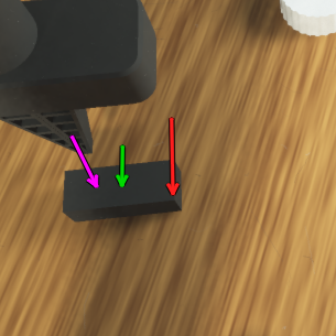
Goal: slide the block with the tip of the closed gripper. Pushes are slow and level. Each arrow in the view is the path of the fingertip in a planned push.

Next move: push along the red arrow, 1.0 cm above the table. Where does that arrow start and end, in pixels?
From (171, 119) to (172, 193)

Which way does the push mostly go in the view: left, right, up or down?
down

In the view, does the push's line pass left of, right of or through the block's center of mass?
Right of it

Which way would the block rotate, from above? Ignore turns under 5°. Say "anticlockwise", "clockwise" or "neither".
clockwise
